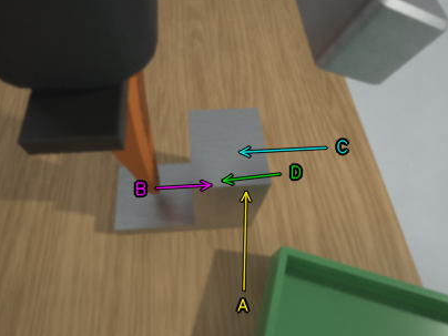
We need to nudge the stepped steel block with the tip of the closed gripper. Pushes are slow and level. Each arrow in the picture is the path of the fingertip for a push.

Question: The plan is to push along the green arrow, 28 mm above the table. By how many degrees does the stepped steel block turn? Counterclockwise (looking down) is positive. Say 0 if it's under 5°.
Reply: 0
